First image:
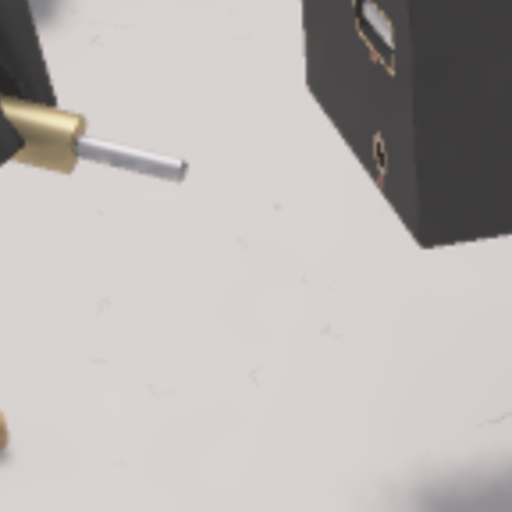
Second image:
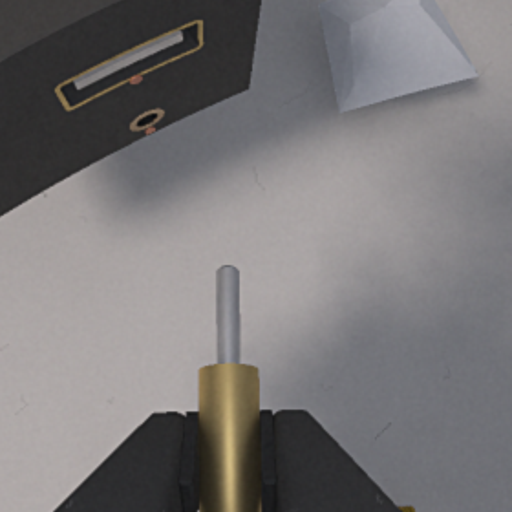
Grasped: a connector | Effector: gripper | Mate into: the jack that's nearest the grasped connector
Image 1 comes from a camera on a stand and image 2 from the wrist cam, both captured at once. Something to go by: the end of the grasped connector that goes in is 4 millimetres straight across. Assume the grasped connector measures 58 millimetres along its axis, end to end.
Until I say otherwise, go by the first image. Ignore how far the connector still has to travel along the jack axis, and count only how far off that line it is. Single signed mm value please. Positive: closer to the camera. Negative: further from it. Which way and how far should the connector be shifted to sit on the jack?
-0.7
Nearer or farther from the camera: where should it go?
farther
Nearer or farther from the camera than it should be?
nearer
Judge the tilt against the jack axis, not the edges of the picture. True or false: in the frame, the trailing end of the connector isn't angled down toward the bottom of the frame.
True
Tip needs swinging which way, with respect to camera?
Away from the camera.
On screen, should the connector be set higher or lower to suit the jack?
lower
